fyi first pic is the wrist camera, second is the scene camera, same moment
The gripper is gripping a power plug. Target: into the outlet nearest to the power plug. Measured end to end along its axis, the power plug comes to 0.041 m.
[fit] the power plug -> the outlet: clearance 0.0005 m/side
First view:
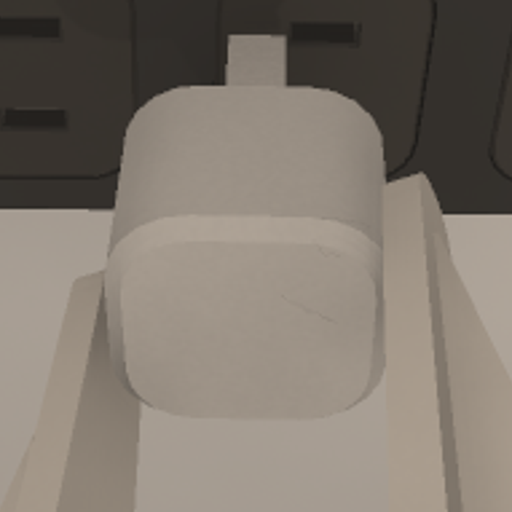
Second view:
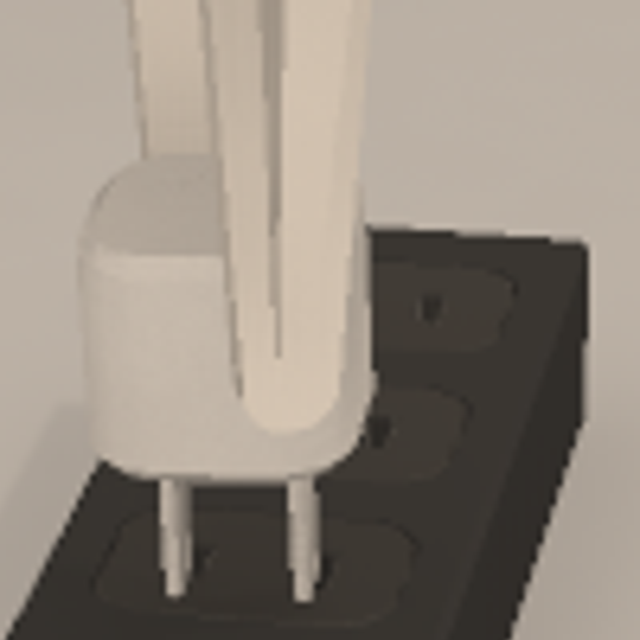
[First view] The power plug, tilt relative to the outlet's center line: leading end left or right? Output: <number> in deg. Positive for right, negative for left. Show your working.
Leading end at [257, 86]
30 mm back along its center line: [250, 257]
If it were straight, that would be at [265, 266]
The difference has a component of 13.6 px left
At about 10.06 px/mm, that's 13.6 / 10.06 = 1.4 mm
Its rear end leans asin(1.4 / 30) = 3° that way, so its leading end points right
Answer: 3

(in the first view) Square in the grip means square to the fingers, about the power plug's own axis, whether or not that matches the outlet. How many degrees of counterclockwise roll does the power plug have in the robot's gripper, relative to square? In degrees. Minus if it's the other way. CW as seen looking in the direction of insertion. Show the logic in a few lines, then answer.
Across its leading end, its midline runs from [229, 86] to [284, 87]
Square in the fingers, that would run from [231, 95] to [282, 78]
So it's rolled about 24° clockwise
Answer: -24

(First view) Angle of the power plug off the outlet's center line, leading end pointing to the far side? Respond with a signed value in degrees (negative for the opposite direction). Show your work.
If it were straight, the power plug would be seen about 36° from end-on
It's seen about 34° from end-on
Its rear end leans 36 - 34 = 2° to the near side, so its leading end points to the far side
Answer: 2
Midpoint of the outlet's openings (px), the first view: [320, 80]
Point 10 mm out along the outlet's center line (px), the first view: [326, 134]
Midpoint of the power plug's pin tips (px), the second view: [243, 585]
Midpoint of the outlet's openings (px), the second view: [256, 564]
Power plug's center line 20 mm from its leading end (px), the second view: [232, 404]
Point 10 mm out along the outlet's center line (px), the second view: [255, 473]
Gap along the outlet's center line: 1.2 mm
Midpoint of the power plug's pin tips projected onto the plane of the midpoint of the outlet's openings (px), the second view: [243, 596]
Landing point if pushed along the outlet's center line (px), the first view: [256, 80]

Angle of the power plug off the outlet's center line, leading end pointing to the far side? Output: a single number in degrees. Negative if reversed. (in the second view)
2

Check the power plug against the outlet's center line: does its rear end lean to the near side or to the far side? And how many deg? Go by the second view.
2° to the near side

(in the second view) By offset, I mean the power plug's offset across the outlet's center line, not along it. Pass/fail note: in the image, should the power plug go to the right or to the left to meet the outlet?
To the right

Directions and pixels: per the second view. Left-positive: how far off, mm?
1.3 mm
